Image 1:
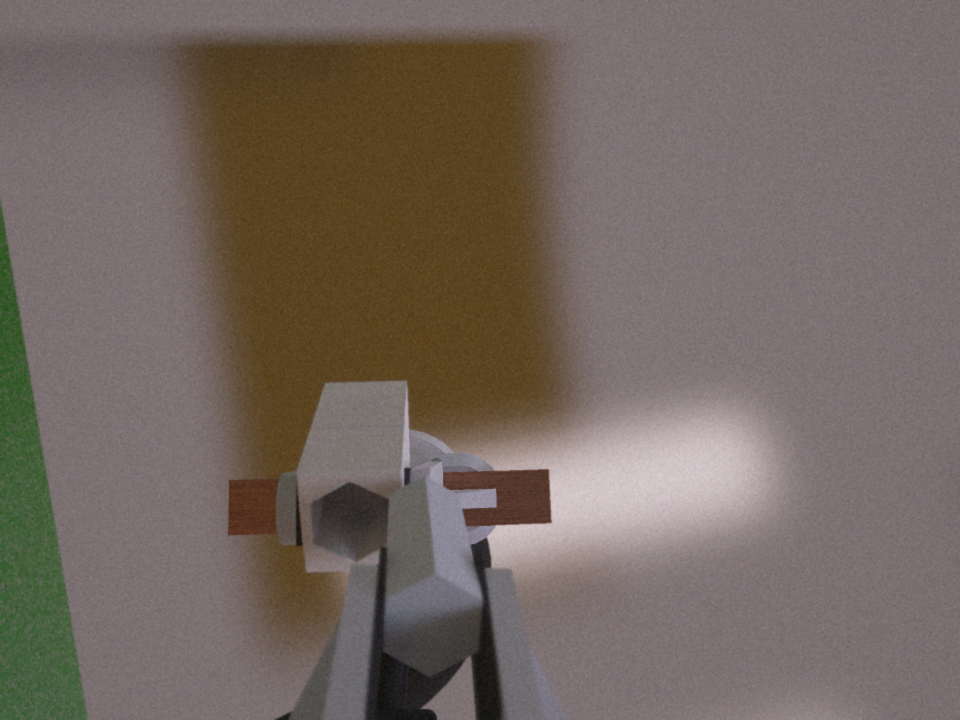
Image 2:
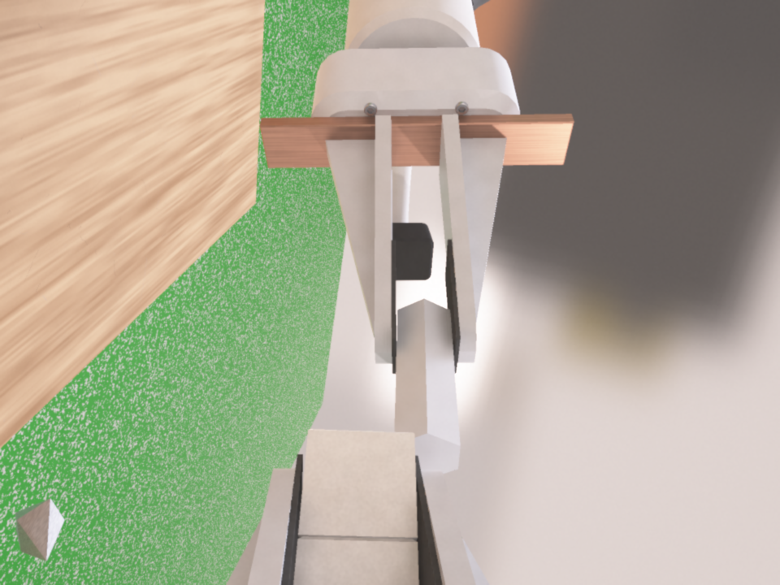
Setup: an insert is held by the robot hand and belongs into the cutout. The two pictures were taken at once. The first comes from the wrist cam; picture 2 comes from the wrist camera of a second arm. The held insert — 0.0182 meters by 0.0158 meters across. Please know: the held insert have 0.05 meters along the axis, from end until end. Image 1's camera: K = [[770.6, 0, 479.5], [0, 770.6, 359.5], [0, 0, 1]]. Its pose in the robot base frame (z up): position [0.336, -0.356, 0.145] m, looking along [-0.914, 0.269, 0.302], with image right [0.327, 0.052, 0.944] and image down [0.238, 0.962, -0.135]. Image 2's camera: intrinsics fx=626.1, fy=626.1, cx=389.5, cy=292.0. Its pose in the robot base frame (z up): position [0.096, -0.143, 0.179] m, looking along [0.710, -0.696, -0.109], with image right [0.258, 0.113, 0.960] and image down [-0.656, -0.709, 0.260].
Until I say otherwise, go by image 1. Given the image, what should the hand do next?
Tilt the insert's tail end 10.5° to the far side, pivoting on its tip. Roll it 4.9° counterclockwise, as seen from its tail end. Move the insert 15.9 mm left and 4.6 mm to the far side. Then push it straight in.
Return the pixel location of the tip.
(423, 514)
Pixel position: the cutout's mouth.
(352, 523)
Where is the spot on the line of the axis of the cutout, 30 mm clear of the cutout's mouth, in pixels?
(338, 607)
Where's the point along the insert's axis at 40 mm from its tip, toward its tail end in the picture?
(430, 597)
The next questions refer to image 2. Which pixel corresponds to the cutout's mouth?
(359, 456)
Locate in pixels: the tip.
(426, 457)
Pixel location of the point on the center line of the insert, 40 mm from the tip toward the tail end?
(424, 343)
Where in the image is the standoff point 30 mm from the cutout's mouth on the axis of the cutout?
(363, 352)
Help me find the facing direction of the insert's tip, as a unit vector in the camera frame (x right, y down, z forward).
[-0.03, 0.63, -0.78]
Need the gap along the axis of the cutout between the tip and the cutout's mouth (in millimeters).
1.8 mm
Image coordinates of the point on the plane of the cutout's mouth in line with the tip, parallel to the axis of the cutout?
(426, 464)
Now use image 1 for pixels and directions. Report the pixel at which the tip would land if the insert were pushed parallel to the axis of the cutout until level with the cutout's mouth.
(423, 509)
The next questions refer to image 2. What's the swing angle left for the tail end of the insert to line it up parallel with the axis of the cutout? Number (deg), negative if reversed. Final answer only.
1.4
